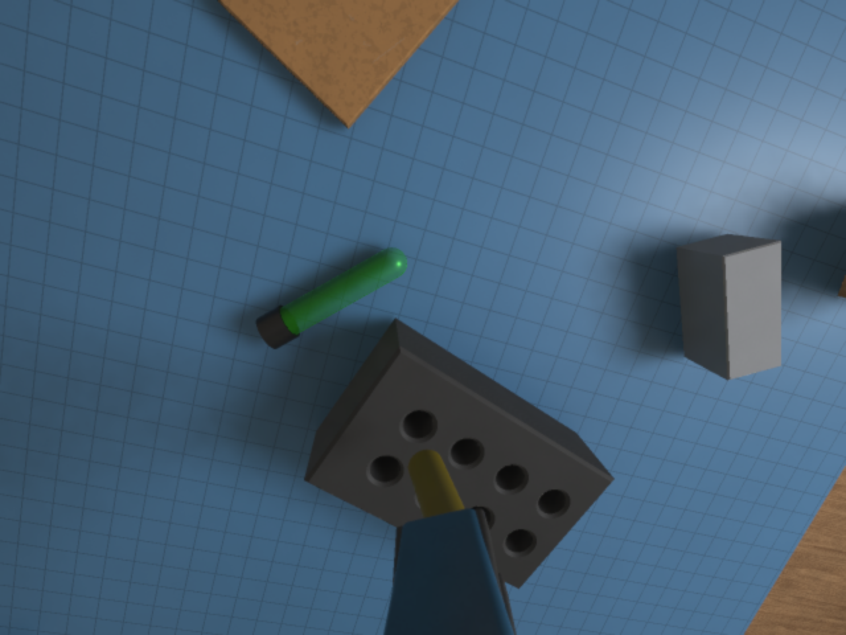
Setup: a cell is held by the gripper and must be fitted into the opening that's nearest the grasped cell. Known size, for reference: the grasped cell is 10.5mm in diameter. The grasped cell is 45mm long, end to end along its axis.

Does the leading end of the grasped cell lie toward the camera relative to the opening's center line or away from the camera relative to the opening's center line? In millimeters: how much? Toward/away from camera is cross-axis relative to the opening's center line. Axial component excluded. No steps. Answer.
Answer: 0.0 mm

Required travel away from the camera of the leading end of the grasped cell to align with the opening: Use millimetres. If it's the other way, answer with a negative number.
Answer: 0.0

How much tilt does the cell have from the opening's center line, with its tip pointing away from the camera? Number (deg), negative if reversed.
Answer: +1

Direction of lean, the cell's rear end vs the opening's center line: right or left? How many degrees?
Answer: right, 7 deg

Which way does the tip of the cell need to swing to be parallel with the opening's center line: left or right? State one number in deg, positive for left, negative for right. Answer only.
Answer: -7

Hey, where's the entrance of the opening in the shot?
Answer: (418, 426)

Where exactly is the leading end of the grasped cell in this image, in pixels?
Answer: (425, 464)

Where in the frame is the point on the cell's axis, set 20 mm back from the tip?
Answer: (442, 509)

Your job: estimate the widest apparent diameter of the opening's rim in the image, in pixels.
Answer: 32 px

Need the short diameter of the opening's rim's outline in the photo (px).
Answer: 28 px

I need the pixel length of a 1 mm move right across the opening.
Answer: 2.9

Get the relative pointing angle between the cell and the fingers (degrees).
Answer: 13 deg

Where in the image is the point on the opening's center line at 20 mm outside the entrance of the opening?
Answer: (424, 460)

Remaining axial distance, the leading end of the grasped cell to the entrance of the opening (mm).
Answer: 21.8 mm

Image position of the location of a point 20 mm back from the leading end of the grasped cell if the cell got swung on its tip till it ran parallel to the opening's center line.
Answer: (433, 512)
